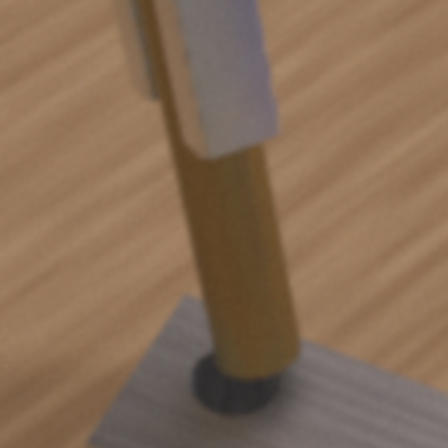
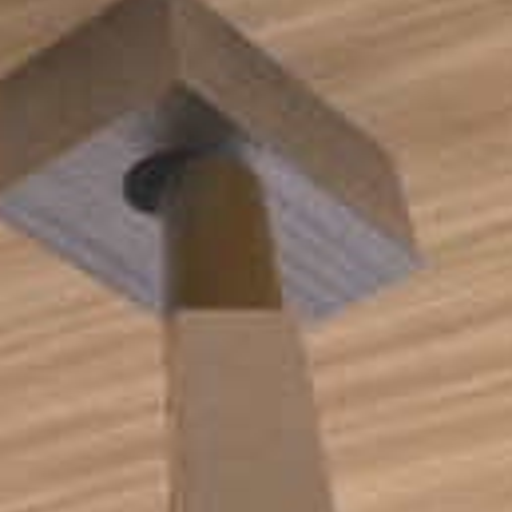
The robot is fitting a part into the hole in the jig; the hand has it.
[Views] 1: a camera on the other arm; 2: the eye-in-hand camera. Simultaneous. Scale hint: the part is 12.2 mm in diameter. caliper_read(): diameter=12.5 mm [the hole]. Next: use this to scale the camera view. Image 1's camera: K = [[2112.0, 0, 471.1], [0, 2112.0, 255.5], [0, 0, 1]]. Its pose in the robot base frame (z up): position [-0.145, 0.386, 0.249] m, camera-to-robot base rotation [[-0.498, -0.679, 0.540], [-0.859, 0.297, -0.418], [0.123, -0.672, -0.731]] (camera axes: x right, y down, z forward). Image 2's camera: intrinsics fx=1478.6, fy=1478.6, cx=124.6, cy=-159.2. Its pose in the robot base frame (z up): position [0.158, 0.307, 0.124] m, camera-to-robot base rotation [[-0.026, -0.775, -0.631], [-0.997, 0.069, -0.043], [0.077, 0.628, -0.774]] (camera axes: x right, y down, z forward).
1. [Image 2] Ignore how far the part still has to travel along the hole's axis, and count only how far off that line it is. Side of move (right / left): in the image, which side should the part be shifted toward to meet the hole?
Left
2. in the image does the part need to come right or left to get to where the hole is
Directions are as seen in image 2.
left
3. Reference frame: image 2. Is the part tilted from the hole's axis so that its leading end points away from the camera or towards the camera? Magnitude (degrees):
21° away
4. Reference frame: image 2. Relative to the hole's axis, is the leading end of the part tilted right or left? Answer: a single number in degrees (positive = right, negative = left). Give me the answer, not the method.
2
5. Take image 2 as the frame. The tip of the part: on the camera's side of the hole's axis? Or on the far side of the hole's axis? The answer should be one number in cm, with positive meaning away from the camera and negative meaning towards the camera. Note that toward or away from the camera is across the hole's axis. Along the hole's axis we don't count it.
0.0
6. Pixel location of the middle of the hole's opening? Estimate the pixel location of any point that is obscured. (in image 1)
(234, 381)
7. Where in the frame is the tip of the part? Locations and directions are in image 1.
(259, 353)
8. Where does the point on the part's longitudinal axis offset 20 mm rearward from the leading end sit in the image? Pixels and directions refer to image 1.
(234, 230)
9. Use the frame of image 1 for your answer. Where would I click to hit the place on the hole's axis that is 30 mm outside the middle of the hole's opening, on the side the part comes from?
(243, 235)
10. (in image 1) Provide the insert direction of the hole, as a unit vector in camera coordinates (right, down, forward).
[-0.12, 0.67, 0.73]
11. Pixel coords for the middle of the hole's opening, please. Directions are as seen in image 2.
(175, 184)
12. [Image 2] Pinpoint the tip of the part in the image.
(212, 202)
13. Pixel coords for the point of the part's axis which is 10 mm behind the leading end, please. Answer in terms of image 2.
(218, 253)
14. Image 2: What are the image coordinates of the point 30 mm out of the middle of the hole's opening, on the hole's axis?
(206, 427)
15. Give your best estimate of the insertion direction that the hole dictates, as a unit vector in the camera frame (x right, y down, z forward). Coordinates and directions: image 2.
[-0.08, -0.63, 0.77]
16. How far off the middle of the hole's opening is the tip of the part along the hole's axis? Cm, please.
0.3 cm
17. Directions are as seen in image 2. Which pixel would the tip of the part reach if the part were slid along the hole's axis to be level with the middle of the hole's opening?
(209, 177)
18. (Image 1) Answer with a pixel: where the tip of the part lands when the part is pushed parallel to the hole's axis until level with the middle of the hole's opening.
(257, 368)
